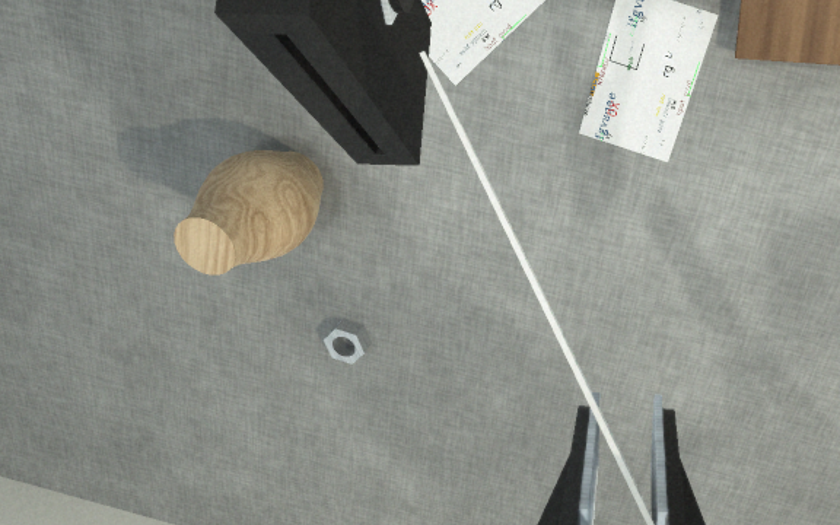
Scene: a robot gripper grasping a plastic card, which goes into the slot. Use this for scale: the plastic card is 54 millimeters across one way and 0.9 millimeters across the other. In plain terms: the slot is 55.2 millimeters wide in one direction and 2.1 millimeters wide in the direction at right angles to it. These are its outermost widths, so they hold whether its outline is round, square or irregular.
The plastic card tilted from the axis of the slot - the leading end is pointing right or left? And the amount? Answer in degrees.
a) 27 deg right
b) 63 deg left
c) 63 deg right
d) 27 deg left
d

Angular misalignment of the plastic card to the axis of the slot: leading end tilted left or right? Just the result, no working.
left

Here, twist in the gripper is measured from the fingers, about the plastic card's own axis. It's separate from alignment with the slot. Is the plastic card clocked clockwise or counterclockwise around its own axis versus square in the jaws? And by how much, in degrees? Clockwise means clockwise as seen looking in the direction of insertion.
0 deg

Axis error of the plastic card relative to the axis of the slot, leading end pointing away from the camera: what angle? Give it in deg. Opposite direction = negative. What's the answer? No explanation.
+10

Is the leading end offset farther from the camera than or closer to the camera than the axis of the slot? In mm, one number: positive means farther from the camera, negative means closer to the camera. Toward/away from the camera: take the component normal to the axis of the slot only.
-8

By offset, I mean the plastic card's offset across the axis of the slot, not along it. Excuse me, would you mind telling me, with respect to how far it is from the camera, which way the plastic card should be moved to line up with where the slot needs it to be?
Farther from the camera

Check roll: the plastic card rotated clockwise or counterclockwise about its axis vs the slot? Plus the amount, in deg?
0 deg

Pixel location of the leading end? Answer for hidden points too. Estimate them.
x=455, y=118

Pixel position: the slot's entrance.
x=338, y=105

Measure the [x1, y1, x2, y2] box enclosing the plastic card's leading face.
[421, 54, 481, 165]

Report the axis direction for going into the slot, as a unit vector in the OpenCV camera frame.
[0.04, -0.98, 0.19]

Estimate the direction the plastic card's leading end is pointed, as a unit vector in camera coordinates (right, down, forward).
[-0.44, -0.88, 0.19]

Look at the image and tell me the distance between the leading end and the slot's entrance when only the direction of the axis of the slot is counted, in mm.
2

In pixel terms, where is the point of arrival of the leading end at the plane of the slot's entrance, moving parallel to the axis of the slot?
x=456, y=107
